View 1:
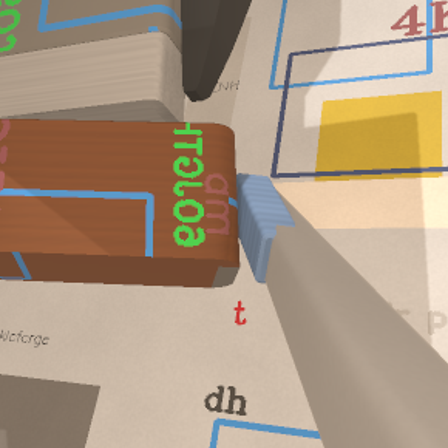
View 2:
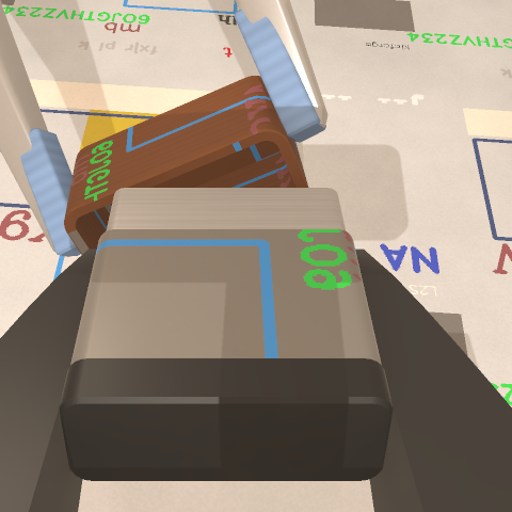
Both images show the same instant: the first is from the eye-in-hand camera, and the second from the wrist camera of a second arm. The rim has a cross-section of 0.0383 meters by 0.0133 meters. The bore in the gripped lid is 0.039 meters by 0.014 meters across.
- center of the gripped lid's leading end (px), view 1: (108, 142)
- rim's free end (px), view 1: (75, 125)
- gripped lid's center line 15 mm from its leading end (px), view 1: (105, 223)
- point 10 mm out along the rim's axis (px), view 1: (68, 176)
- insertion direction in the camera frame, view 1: [0.11, -0.89, 0.44]
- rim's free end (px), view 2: (226, 220)
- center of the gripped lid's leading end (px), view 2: (186, 210)
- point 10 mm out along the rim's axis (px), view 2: (226, 190)
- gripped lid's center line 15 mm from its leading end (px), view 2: (184, 169)
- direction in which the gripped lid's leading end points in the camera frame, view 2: [0.06, 0.58, -0.81]
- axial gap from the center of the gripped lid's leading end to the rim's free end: 3.8 mm
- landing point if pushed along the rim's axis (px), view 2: (185, 222)
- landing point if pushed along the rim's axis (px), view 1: (110, 122)
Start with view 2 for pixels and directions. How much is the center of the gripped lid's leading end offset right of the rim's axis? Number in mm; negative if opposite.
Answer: -7.0
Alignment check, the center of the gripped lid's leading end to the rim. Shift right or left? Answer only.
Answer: right
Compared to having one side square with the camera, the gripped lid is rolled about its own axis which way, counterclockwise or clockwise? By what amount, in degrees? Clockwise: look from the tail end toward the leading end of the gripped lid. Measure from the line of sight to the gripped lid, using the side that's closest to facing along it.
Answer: 23° clockwise
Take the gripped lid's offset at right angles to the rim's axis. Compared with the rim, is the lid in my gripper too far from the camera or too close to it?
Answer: It's too far from the camera.
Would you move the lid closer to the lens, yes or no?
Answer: Yes
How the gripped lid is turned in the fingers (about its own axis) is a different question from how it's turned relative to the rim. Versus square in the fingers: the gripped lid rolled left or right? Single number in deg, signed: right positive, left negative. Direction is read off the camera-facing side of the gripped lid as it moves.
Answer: 7
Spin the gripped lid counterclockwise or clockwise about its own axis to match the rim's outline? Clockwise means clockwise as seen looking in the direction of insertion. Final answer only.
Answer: counterclockwise
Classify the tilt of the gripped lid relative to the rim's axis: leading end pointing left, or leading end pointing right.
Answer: right
